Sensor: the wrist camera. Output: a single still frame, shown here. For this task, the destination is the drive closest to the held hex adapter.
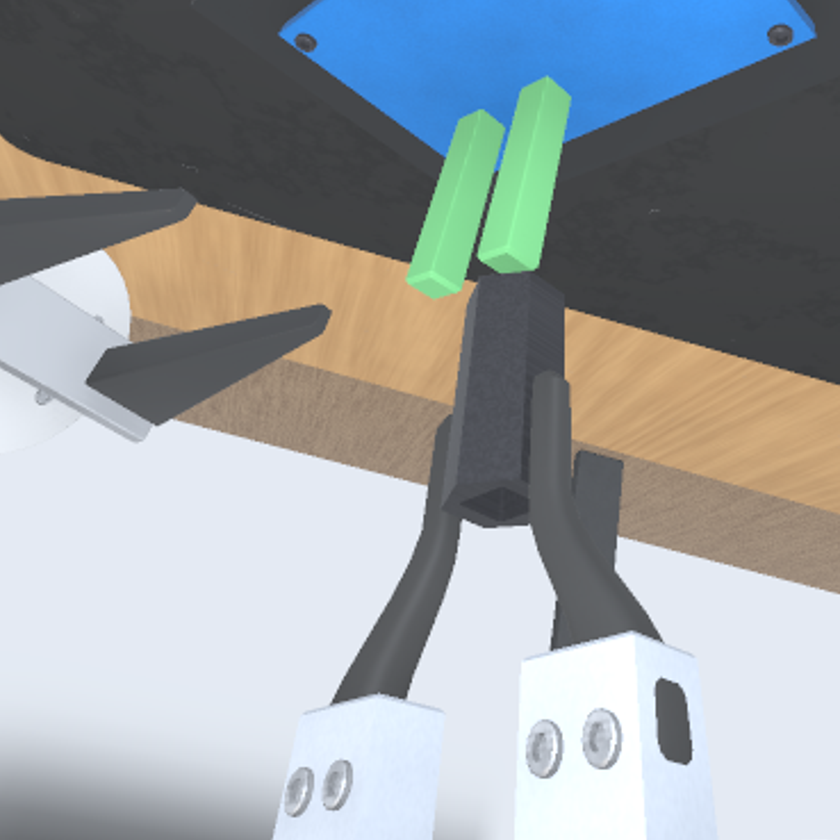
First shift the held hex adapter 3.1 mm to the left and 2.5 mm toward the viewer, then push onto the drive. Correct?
Not yet. Swing the held hex adapter's rear end 7.1° to the left and 9.4° away from the viewer, pivoting on its leading end. Then make that move, and guide it straight on.
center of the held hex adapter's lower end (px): [515, 298]
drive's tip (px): [506, 265]
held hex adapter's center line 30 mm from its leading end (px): [504, 456]
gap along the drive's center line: 5.2 mm
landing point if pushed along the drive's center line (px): [520, 274]
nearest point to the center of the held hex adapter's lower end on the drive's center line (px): [501, 289]
